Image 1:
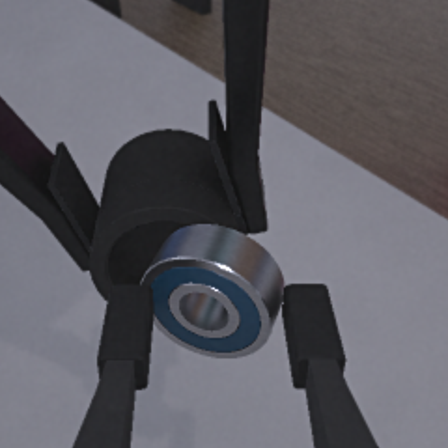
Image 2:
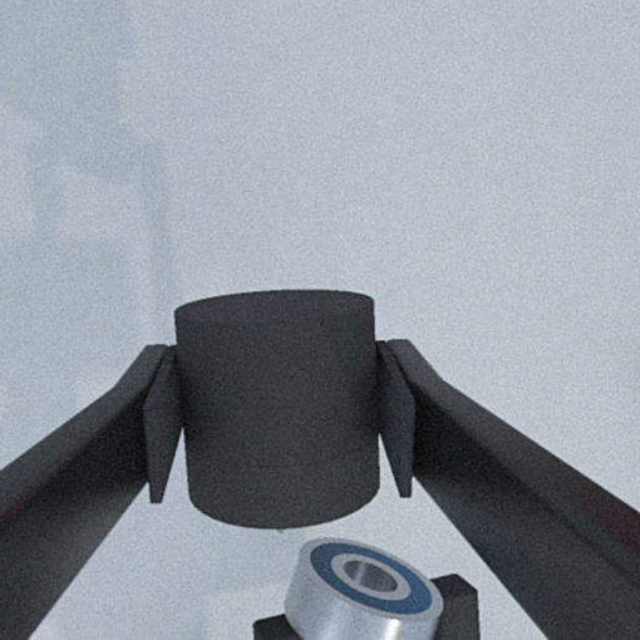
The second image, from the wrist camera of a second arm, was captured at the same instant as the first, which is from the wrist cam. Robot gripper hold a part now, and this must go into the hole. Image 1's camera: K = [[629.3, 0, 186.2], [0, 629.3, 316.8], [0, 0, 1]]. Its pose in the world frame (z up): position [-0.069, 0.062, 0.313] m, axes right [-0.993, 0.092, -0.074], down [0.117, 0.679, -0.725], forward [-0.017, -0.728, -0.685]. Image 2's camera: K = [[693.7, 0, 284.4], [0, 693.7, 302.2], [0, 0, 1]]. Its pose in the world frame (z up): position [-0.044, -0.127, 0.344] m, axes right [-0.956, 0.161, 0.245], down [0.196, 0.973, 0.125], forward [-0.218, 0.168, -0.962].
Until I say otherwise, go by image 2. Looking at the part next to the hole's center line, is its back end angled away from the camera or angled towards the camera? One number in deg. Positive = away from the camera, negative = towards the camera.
-4
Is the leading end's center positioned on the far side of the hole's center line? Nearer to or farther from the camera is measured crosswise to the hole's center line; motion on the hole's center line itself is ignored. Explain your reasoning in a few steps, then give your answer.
Image 2: leading end at [370, 575], hole at [284, 484]
Image 1: leading end at [220, 278], hole at [165, 271]
Let g be the gap along the axis, d the offset away from image 2's camera, and s the offset to the right in image 2
s ≈ 16.7 mm
In image 2 it looks 18.7 mm out along the axis: 0.92 g - 0.4 d + 0.02 s = 18.7
In image 1 it looks 0.7 mm out along the axis: 0.65 g + 0.69 d - 0.32 s = 0.7
Solving: g = 16.9 mm, d = -7.1 mm
=> no
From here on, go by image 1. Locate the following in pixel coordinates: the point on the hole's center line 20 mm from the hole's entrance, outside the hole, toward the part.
[162, 326]
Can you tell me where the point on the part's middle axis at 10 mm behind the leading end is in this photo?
[205, 308]
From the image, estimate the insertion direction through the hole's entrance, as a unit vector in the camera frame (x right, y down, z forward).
[0.01, -0.70, 0.72]
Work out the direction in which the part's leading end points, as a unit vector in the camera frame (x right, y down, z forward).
[0.35, -0.69, 0.63]
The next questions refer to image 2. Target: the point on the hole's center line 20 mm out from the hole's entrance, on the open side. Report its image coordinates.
[289, 573]
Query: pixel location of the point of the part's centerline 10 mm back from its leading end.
[355, 620]
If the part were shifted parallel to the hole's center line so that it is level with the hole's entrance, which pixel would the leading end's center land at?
[367, 496]
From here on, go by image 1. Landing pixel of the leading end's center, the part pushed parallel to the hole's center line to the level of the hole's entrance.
[218, 232]
